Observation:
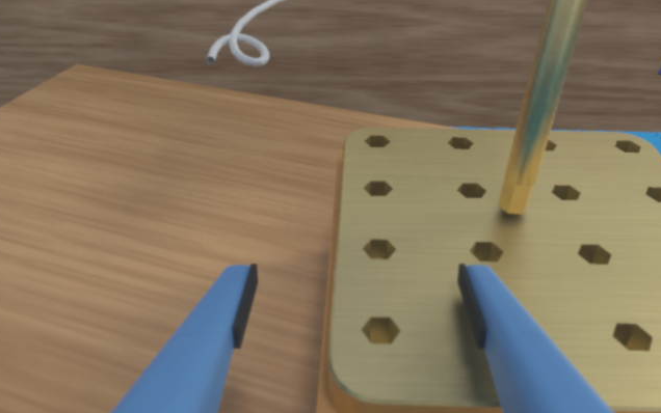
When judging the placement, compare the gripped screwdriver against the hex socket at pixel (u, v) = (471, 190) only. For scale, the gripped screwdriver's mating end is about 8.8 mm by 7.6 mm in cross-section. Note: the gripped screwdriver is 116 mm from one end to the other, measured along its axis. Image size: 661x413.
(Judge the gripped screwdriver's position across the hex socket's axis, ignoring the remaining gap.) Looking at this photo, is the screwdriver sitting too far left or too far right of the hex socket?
It's sitting too far right.
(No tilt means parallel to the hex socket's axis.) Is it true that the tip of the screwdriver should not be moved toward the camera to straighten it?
Yes
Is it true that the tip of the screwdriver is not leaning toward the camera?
No
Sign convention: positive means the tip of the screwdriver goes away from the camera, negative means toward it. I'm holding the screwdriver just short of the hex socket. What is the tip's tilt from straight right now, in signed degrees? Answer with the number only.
-6.5
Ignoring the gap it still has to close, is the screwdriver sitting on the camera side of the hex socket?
Yes
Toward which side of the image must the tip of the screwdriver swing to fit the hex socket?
Right
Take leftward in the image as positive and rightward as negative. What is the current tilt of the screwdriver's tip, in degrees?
2.6°
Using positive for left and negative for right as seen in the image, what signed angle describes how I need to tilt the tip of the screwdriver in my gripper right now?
-2.6°
